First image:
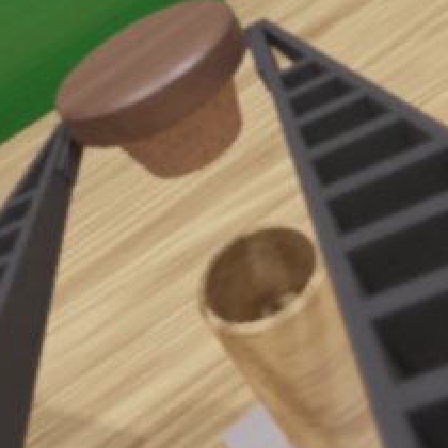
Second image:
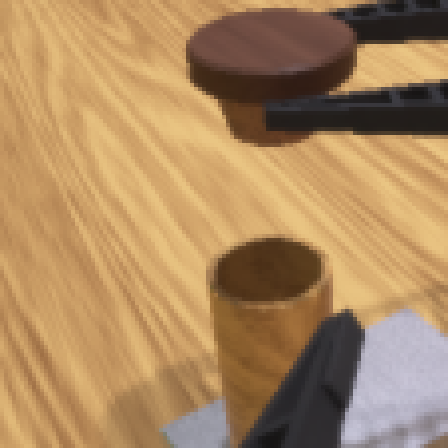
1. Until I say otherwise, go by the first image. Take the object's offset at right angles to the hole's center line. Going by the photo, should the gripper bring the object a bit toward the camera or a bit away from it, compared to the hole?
A bit away from the camera, 5.1 mm.
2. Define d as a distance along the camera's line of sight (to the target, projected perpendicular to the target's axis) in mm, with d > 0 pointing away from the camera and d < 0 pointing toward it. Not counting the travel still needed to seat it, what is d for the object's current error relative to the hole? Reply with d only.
-5.1
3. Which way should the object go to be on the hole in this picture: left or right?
left
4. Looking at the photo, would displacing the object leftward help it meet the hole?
Yes
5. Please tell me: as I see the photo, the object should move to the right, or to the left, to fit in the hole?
To the left
